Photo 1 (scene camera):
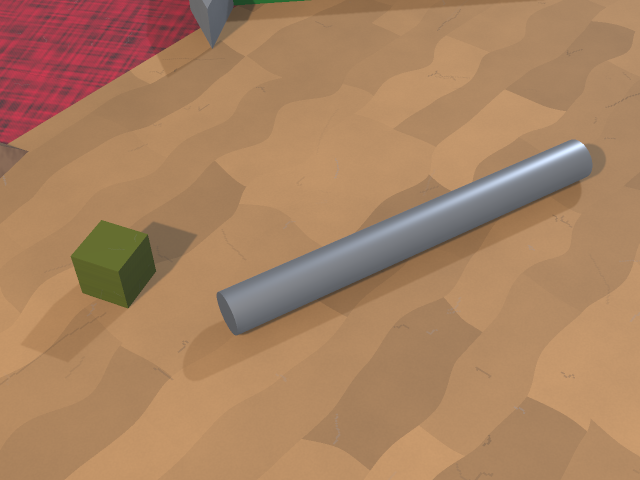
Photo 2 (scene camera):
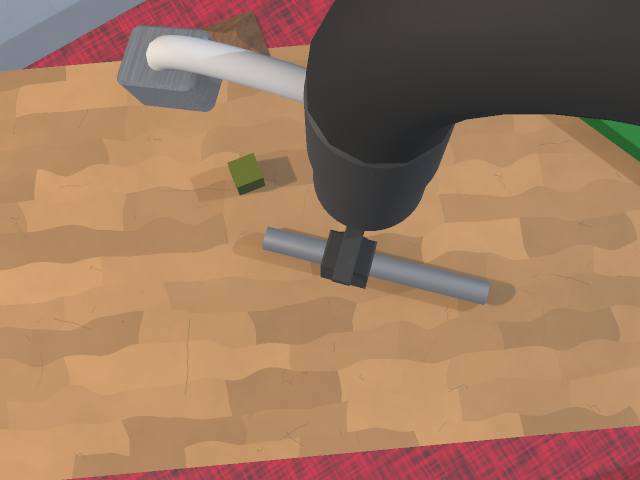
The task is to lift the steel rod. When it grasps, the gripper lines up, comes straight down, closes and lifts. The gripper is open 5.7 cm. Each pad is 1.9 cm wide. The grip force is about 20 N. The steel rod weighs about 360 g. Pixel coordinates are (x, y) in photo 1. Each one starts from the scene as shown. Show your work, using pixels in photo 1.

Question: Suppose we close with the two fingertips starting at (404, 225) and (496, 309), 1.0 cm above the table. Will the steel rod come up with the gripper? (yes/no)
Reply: Way in: a finger hits the steel rod at (392, 216).
Answer: no

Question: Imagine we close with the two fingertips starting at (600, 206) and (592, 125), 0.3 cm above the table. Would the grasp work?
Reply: Way in: clear.
The fingers overlap it by 1.5 cm from their tips.
They only catch its edge, so the first finger pushes it aside.
Answer: No.
